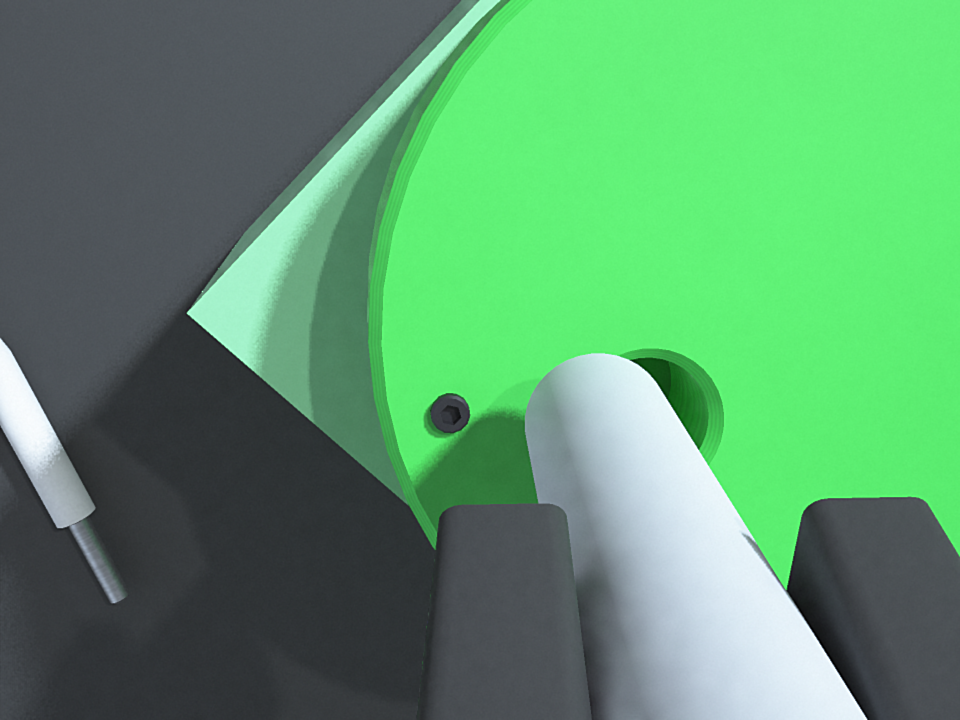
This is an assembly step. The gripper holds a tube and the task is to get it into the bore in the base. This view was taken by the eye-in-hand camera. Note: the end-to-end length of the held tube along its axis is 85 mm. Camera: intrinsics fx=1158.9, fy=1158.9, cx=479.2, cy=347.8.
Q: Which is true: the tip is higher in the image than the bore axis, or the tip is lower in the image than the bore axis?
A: higher
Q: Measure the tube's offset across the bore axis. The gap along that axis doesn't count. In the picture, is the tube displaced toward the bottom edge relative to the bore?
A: No
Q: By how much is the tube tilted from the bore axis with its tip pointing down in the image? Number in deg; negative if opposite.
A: 0
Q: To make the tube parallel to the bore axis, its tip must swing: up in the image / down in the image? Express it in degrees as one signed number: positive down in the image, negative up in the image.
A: 0
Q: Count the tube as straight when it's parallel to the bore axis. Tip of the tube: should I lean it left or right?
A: Left.
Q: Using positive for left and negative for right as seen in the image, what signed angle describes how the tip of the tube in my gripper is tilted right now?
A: -4°
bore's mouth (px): [646, 425]
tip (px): [596, 422]
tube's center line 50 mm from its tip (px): [699, 688]
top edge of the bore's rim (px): [649, 360]
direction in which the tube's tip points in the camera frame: [-0.02, -0.24, 0.97]
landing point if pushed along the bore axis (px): [578, 395]
